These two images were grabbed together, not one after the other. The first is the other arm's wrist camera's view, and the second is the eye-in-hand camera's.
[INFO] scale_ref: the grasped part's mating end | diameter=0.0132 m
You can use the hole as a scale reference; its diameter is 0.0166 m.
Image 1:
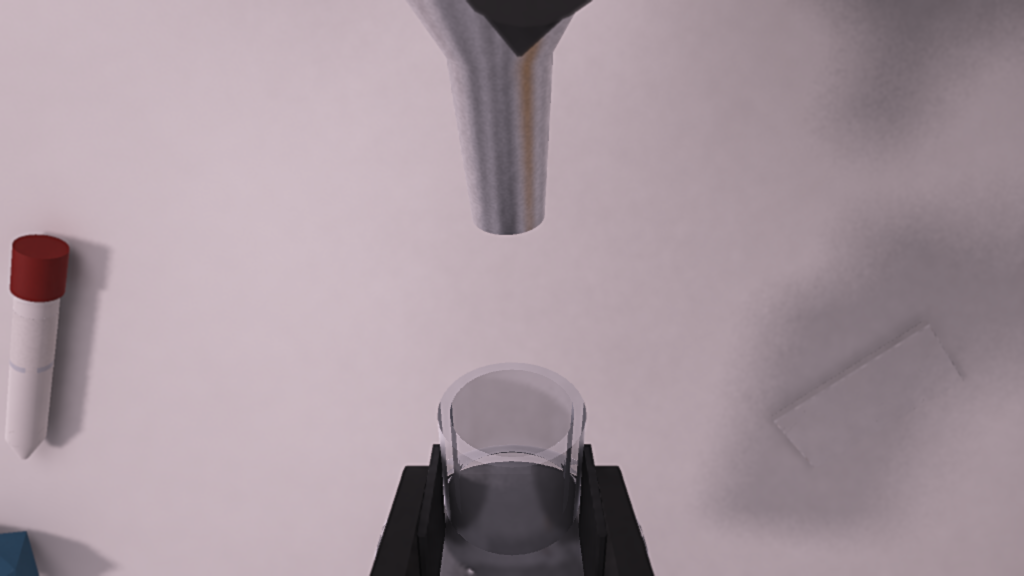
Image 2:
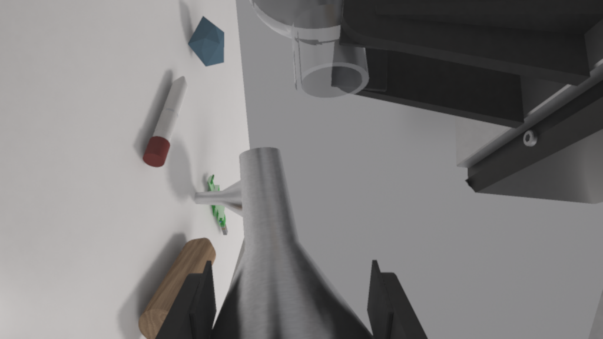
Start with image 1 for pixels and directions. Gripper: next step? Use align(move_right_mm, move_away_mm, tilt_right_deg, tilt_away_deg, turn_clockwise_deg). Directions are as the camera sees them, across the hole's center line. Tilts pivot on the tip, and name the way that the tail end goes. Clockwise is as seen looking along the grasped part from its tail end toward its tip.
align(0.5, -20.1, 2, 5, 0)
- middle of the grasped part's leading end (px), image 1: (508,215)
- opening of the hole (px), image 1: (511,409)
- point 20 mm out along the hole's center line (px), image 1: (511,284)
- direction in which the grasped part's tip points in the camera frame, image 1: [0.04, 0.79, 0.62]
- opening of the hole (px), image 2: (331,83)
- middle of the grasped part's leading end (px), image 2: (259,154)
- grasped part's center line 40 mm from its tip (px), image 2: (282,319)
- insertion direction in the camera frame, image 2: [-0.07, -0.95, 0.29]
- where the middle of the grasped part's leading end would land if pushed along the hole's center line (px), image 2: (257,87)
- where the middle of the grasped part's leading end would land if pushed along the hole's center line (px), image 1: (508,322)

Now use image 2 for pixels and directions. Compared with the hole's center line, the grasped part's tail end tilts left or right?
right

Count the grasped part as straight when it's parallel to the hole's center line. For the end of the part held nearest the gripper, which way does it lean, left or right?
right
